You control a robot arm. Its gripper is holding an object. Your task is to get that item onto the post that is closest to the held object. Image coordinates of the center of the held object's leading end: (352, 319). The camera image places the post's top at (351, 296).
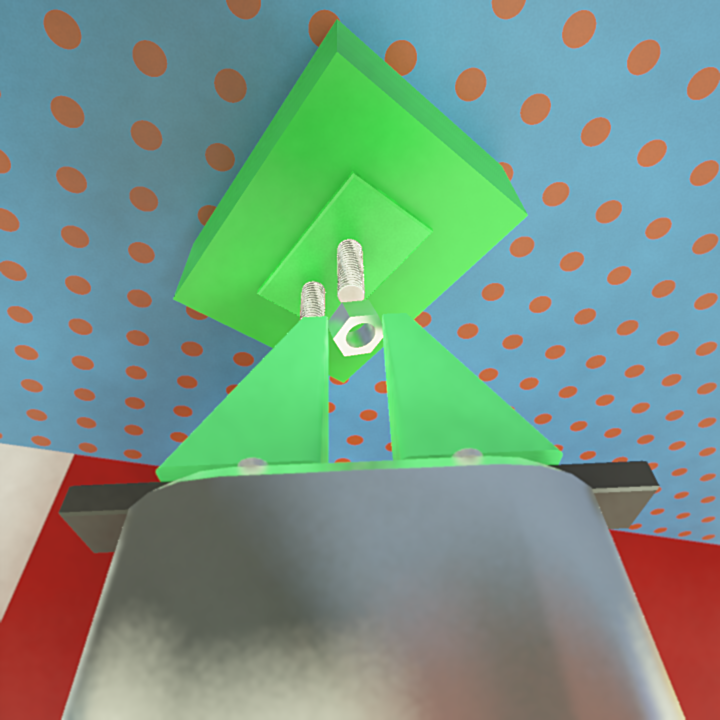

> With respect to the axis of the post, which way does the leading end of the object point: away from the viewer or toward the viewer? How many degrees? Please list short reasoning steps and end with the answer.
Leading end at (352, 319)
10 mm back along its center line: (364, 343)
If it were straight, that would be at (353, 345)
The difference has a component of 0.5 px toward the viewer
At about 2.84 px/mm, that's 0.5 / 2.84 = 0.2 mm
Its rear end leans asin(0.2 / 10) = 1° that way, so its leading end points away from the viewer
So: 1 deg away
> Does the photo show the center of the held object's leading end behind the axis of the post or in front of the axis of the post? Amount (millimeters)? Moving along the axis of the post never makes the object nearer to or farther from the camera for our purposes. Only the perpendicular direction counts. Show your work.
Leading end at (352, 319), post at (351, 296)
Gap along the axis ≈ 11.0 mm
Pushed straight on, it lands at (351, 294)
Its miss has a component of 1.6 px toward the viewer
Scale that way ≈ 2.79 px/mm
Offset = 1.6 / 2.79 = 0.6 mm
So: 0.6 mm in front
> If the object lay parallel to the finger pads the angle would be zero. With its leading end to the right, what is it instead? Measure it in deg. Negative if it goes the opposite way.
-18
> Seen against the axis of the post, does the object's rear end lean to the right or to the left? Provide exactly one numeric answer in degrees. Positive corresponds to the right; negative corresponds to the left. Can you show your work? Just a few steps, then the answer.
Leading end at (352, 319)
10 mm back along its center line: (364, 343)
If it were straight, that would be at (353, 345)
The difference has a component of 12.0 px to the right
At about 3.93 px/mm, that's 12.0 / 3.93 = 3.1 mm
Its rear end leans asin(3.1 / 10) = 18° that way, so its leading end points to the left
So: 18
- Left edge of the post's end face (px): (337, 296)
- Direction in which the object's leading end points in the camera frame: [-0.34, -0.64, 0.69]
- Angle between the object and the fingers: 18 deg
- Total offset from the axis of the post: 0.6 mm
